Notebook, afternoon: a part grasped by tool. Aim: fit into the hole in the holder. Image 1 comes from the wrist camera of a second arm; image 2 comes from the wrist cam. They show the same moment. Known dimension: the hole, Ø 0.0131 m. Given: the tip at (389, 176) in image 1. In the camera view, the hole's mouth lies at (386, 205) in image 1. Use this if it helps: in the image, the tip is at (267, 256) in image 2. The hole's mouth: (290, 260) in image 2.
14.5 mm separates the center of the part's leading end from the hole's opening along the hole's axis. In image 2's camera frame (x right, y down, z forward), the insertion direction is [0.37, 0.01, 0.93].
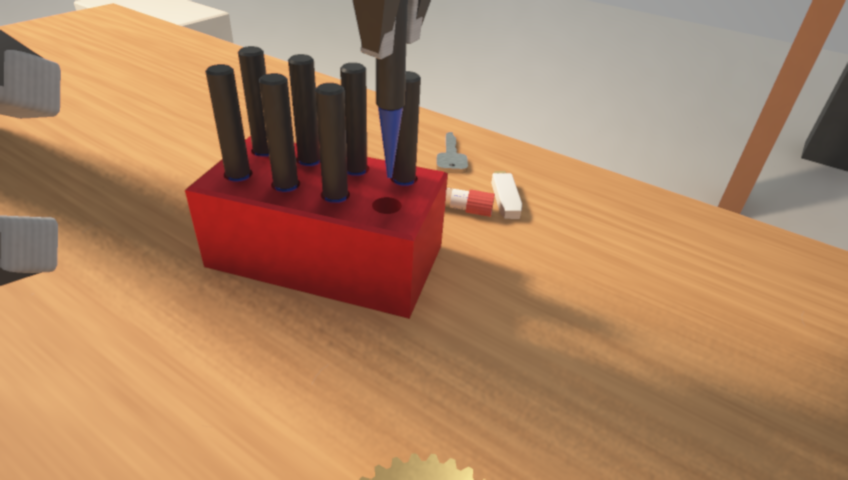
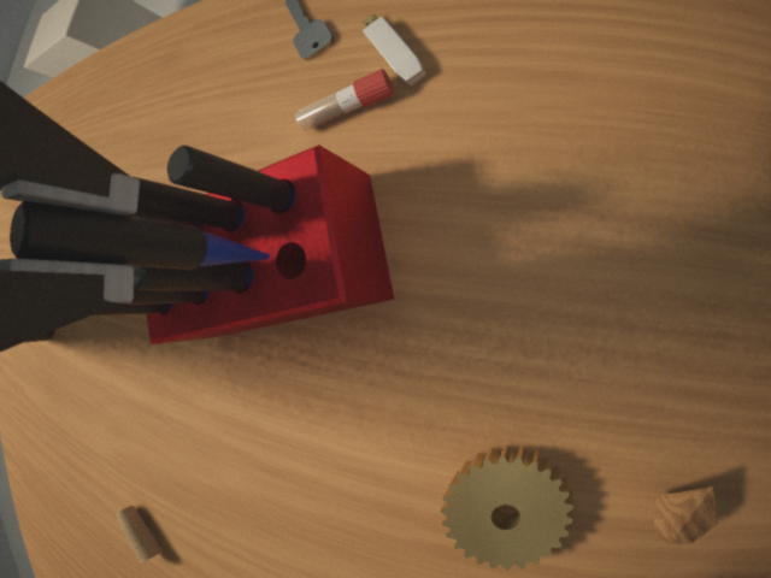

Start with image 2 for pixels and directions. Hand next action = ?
It's lined up and straight, so guide it straight in.
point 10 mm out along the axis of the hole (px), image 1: (387, 185)
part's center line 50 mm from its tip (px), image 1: (390, 59)
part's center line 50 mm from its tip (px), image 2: (140, 242)
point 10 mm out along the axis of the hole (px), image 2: (273, 258)
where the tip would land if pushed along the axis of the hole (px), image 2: (292, 259)
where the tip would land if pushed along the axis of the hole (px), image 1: (388, 205)
